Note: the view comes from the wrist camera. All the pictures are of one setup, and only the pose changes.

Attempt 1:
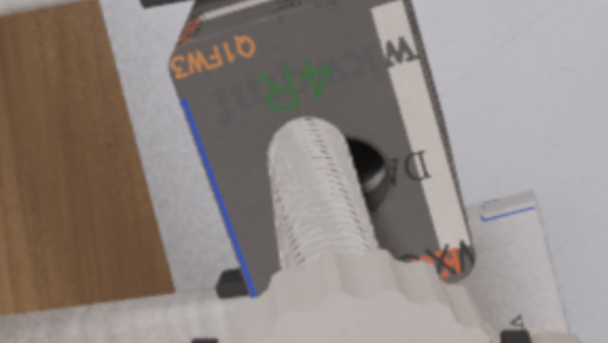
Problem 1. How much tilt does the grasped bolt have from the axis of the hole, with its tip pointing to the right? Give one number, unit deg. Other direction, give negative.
-5
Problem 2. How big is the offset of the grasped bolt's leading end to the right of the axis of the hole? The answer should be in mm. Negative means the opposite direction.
-5
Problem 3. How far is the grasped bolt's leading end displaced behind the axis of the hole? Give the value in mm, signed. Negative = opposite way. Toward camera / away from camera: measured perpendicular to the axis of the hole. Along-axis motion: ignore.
-5

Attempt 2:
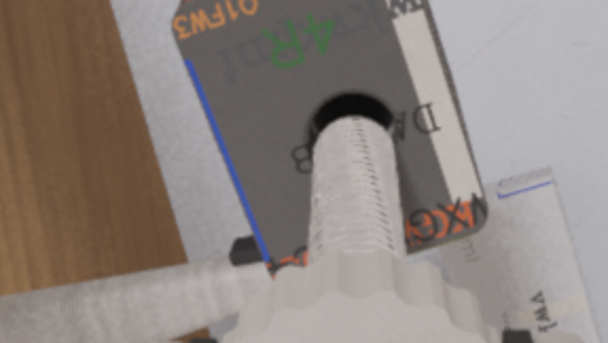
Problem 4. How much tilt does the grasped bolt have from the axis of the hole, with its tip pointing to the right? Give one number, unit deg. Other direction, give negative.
0
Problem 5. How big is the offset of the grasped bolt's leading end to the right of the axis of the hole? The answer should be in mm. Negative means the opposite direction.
0
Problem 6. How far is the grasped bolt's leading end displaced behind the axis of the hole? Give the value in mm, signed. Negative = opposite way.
0

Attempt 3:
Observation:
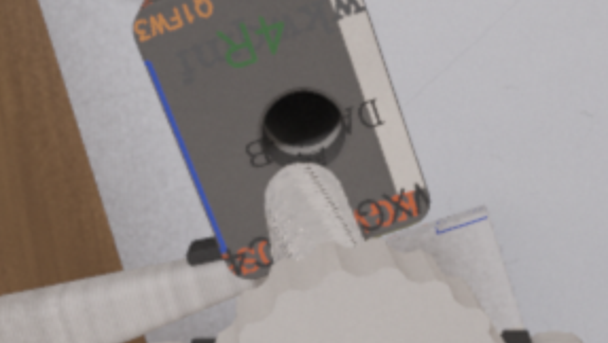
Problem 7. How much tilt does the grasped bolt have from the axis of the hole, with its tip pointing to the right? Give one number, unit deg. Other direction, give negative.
-3
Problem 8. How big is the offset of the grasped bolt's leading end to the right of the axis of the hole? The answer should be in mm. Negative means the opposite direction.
-1
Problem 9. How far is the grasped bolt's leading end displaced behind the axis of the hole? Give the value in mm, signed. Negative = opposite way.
3

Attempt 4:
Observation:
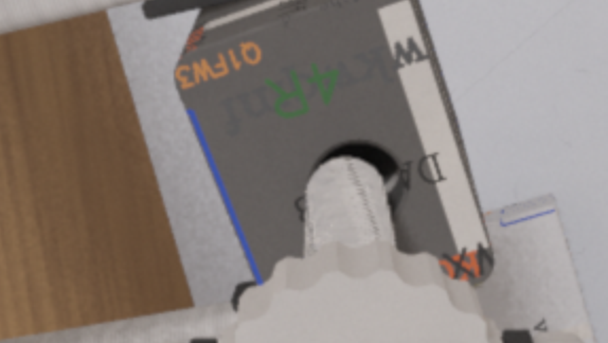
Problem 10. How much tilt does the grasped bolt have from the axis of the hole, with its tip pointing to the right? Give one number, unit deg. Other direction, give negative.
-1
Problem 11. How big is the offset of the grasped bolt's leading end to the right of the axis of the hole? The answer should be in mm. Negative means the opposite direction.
-2
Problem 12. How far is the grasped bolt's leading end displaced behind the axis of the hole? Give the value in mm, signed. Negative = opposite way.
0

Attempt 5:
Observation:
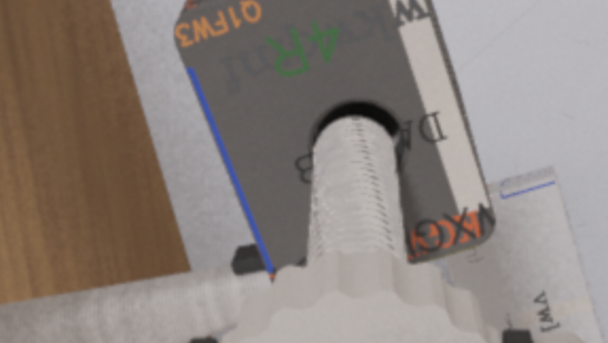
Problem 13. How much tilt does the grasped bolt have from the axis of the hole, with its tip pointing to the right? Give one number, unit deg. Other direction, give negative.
0
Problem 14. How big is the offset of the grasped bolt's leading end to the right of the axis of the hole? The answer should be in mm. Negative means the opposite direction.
-1
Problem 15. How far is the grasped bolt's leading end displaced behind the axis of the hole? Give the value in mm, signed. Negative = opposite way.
0
